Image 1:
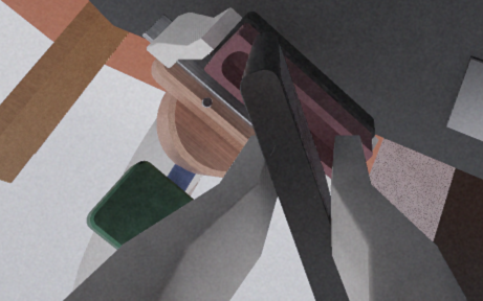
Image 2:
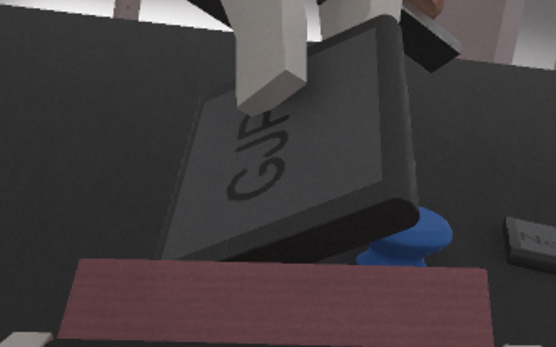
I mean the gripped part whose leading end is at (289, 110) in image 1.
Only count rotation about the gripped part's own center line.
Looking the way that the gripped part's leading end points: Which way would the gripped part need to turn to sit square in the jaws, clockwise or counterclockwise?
Clockwise
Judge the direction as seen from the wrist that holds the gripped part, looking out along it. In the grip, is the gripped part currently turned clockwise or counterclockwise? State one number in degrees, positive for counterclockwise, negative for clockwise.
18
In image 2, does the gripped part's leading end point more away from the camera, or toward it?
Toward
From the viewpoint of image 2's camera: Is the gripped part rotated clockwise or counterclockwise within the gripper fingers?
Clockwise
